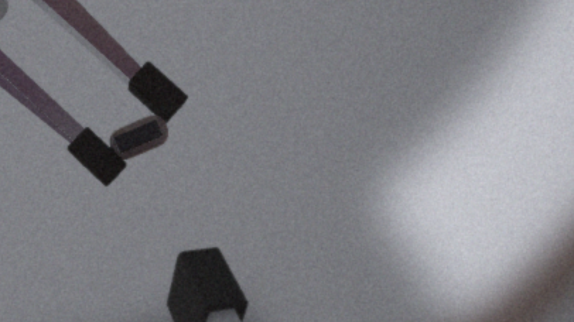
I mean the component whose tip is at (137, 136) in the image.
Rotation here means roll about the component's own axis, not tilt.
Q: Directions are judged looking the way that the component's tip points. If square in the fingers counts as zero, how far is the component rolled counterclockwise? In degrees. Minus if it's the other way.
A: +24.7
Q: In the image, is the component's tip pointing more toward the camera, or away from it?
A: toward
